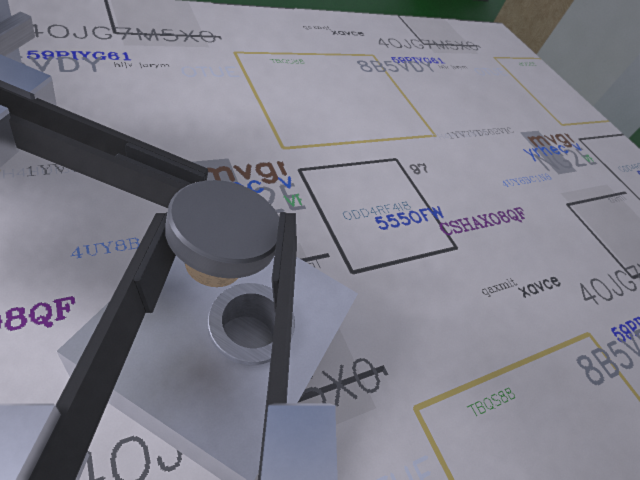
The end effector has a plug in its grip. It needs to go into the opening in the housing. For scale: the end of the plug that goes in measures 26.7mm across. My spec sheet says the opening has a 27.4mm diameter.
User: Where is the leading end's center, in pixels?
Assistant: (213,264)
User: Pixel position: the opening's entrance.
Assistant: (252,319)
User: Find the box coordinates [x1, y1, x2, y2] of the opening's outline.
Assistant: [221, 293, 282, 348]
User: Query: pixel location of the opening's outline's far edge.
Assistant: (257,293)
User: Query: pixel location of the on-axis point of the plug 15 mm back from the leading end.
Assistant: (222,236)
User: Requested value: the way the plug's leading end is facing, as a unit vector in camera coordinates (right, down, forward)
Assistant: [-0.36, 0.66, 0.66]
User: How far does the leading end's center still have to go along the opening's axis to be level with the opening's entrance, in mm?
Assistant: 43.6 mm
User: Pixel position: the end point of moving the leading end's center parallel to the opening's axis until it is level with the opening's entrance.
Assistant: (206,319)
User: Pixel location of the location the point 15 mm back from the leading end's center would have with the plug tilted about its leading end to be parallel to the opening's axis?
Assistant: (217,239)
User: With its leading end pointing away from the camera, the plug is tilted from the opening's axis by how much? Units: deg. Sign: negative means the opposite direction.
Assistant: -7
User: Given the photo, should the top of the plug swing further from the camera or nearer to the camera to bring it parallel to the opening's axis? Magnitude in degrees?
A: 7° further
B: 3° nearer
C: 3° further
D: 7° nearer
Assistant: D
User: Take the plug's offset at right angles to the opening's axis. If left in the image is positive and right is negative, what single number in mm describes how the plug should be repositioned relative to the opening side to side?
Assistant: -19.7 mm
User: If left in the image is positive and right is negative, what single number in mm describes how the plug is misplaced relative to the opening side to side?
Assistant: +19.7 mm
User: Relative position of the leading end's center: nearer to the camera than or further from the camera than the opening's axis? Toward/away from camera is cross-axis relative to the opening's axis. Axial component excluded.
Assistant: nearer
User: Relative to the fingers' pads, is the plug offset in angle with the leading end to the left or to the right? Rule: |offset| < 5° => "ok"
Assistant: left
